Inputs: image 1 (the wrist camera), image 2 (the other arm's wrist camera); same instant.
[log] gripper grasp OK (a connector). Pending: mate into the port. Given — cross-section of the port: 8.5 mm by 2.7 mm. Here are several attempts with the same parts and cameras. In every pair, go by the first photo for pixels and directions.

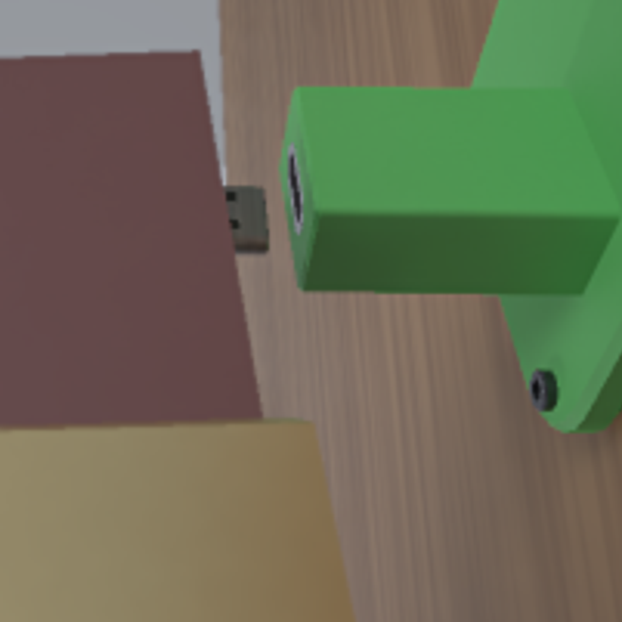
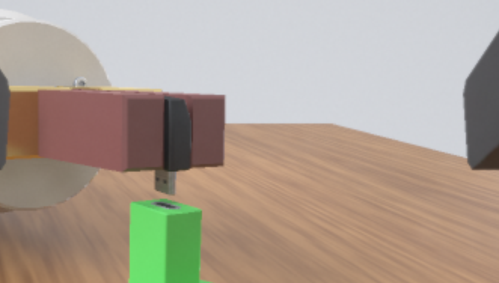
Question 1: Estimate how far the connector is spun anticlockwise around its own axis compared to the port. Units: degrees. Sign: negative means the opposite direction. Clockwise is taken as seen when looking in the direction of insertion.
-1

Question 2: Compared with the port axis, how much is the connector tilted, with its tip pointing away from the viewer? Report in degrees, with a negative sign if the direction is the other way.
0

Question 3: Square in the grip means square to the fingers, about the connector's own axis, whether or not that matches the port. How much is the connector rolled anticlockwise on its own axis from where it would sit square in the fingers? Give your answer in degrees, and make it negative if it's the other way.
-1
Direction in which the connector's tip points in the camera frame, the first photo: [1.00, 0.05, -0.04]

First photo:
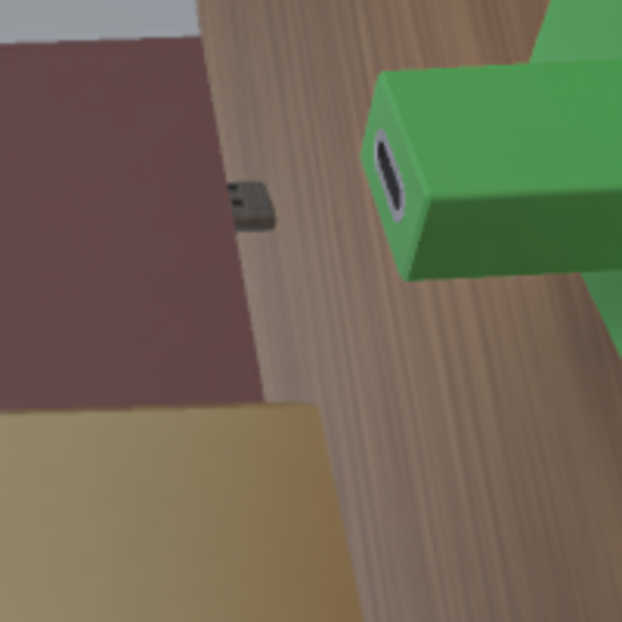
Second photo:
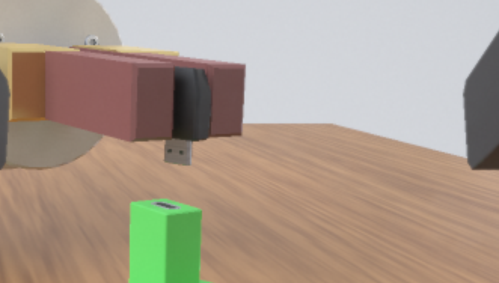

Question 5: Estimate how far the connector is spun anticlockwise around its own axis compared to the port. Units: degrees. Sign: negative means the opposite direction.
21

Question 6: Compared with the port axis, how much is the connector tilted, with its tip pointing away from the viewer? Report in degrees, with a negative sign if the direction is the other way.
-2

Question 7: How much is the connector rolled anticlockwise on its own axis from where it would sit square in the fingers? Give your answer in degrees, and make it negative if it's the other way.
21
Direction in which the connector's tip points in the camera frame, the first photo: [1.00, -0.05, -0.04]

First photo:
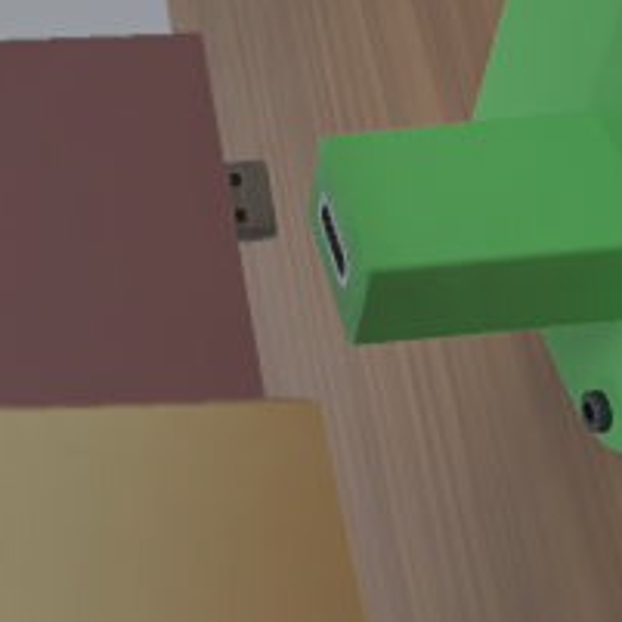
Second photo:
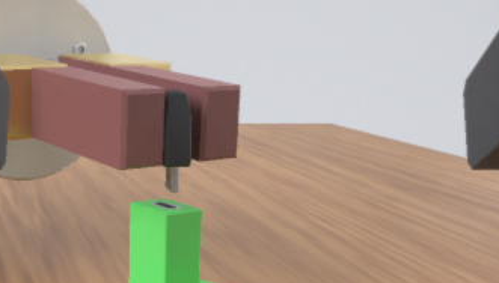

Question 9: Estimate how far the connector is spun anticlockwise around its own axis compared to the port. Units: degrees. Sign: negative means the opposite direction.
-24

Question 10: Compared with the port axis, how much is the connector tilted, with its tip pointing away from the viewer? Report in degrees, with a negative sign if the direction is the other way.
0

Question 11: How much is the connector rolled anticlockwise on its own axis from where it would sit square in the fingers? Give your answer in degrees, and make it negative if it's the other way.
-25
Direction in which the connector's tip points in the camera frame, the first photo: [1.00, -0.09, 0.01]

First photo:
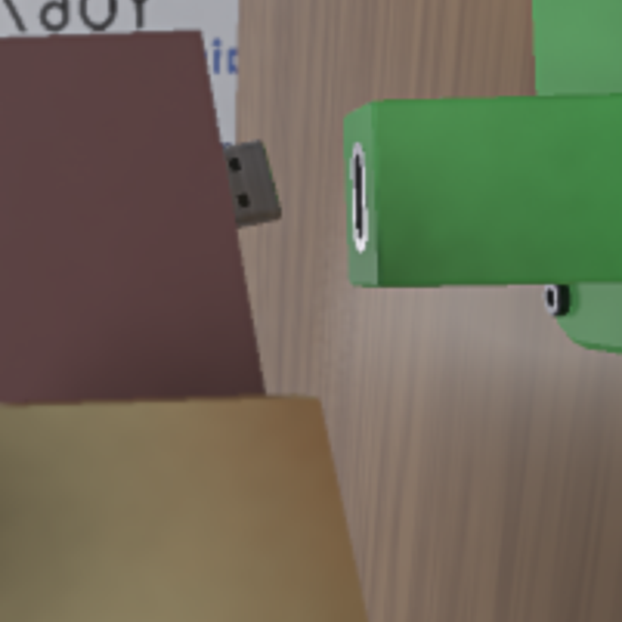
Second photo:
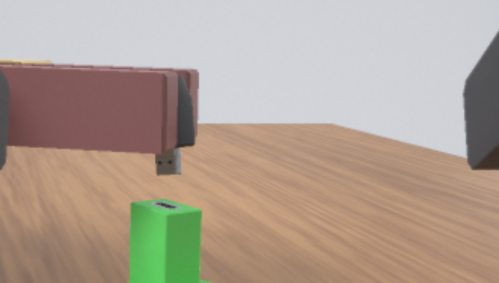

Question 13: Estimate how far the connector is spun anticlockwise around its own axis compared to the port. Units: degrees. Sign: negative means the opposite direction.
12

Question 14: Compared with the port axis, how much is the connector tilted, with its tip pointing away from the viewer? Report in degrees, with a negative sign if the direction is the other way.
0

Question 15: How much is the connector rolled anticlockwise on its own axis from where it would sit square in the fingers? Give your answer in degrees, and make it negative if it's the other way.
-29
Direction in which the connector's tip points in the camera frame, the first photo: [0.98, -0.21, -0.02]

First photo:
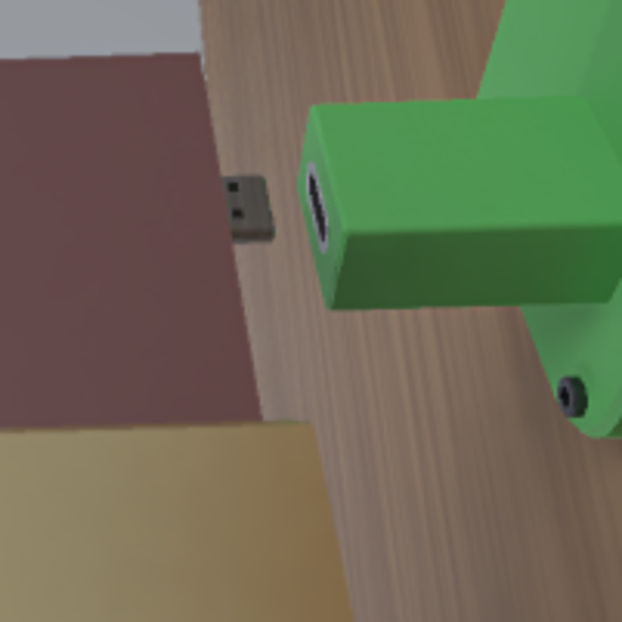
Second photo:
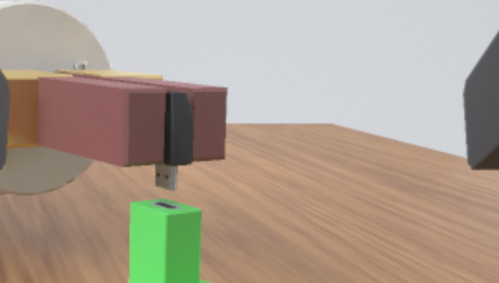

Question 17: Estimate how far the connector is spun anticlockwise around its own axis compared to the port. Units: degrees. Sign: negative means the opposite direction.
0

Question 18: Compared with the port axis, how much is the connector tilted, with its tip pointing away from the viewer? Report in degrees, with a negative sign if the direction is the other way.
0

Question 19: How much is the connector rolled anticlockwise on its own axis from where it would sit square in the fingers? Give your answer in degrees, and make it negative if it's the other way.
0
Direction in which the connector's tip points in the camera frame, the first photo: [1.00, -0.03, -0.02]
